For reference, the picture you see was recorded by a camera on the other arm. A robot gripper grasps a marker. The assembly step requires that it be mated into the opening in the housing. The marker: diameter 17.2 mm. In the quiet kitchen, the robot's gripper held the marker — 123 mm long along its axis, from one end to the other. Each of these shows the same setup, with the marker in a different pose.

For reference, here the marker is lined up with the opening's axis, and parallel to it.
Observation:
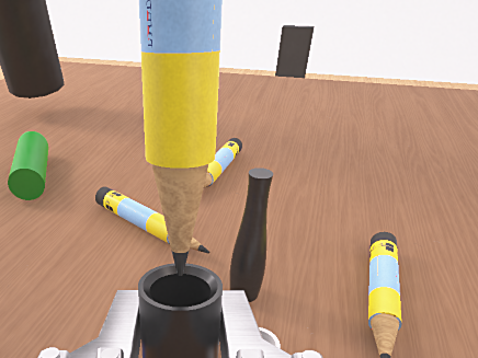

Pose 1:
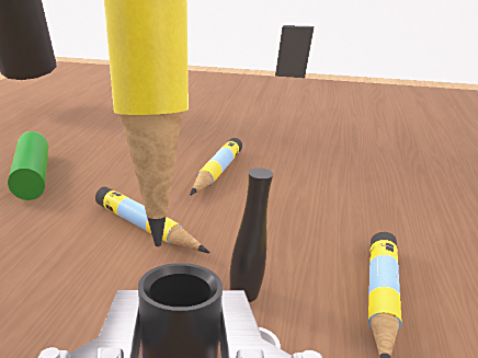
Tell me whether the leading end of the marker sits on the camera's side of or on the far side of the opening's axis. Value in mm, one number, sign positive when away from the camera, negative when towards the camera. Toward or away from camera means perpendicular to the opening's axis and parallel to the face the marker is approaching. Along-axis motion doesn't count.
-3
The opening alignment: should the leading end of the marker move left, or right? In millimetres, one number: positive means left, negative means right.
-6
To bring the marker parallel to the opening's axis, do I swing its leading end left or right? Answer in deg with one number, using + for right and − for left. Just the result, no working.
-1

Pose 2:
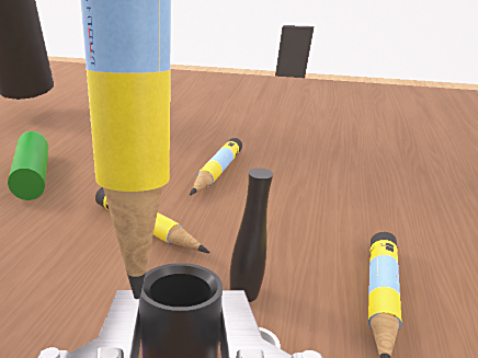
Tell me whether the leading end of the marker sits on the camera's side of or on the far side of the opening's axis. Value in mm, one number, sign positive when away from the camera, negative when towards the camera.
-7
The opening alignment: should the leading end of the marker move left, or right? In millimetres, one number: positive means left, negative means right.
-12
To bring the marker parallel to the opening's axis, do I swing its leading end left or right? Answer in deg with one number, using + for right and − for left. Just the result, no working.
1
